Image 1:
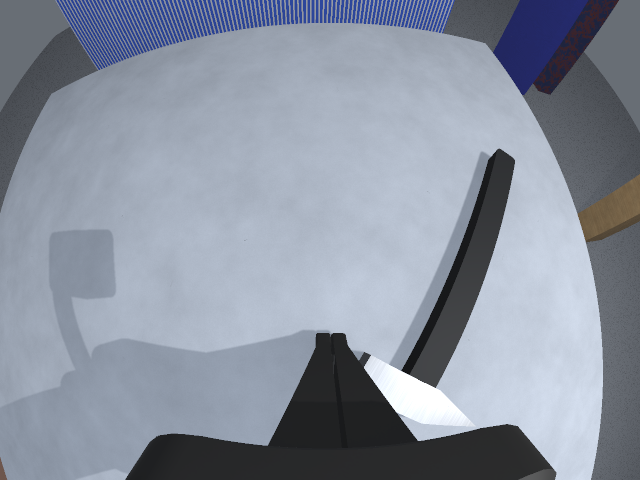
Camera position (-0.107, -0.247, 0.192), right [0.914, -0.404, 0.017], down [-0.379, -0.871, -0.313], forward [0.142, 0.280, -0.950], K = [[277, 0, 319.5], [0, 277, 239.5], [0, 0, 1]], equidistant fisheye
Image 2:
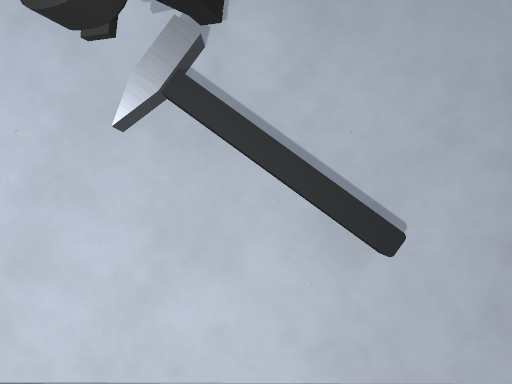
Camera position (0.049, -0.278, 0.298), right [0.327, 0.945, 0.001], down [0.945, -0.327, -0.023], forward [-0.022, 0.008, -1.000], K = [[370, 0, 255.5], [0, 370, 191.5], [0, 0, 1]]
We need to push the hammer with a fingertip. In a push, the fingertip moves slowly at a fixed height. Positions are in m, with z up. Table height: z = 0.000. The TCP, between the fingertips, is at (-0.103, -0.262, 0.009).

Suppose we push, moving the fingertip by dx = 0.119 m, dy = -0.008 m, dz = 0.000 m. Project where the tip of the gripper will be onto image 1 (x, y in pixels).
(476, 280)

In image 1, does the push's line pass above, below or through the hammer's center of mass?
Above it

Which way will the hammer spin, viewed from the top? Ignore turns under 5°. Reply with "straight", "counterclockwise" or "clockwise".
clockwise

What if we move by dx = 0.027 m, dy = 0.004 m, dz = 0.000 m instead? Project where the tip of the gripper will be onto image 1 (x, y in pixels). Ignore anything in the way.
(364, 323)
